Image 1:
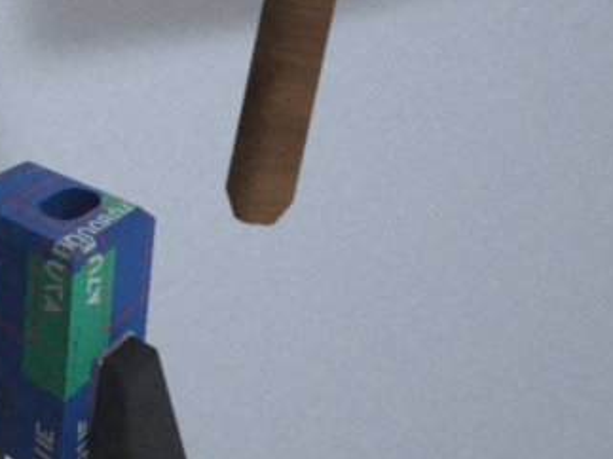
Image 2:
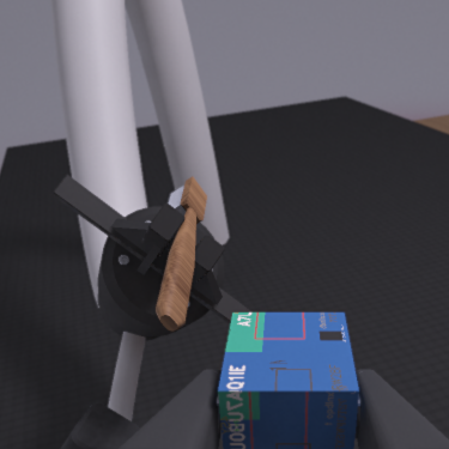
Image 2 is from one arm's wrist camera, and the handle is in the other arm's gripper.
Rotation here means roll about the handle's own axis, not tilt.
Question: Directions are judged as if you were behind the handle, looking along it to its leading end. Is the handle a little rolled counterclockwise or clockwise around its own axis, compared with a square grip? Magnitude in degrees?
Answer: Counterclockwise, 21 degrees
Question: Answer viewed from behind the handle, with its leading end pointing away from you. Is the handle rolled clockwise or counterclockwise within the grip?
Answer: Counterclockwise
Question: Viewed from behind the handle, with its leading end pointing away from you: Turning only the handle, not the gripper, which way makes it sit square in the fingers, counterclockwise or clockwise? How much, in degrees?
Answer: Clockwise, 21 degrees
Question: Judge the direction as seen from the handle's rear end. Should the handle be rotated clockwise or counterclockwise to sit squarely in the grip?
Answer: Clockwise
